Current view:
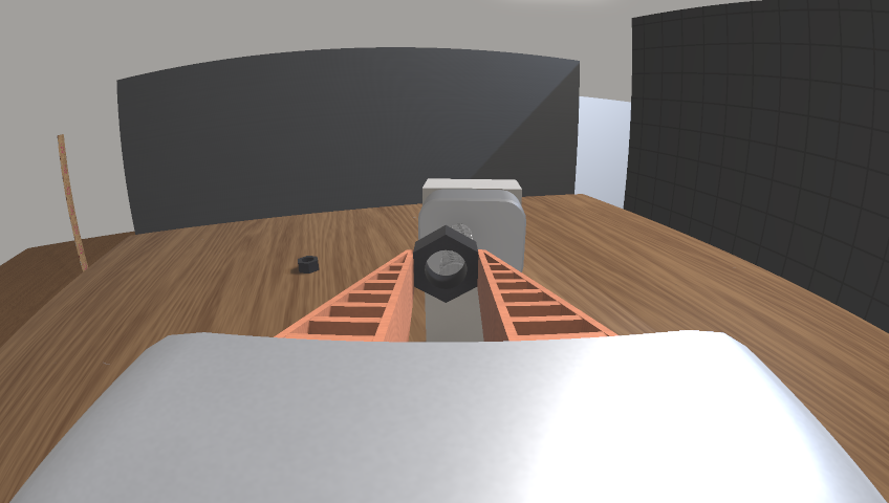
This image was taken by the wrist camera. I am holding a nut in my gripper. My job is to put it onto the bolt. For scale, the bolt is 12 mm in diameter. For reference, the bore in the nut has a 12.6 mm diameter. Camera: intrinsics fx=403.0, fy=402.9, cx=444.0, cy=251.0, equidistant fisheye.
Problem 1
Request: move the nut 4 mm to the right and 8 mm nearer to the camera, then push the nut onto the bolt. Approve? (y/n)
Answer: No. That move goes the wrong way. Tilt the nut's rear end 3° to the left, pivoting on its leading end. Move the nut 4 mm to the right and 8 mm further from the camera. Then slide it straight on.
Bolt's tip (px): [455, 279]
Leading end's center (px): [445, 257]
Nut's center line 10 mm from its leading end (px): [445, 269]
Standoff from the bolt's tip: 3 mm
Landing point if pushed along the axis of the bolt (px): [446, 254]
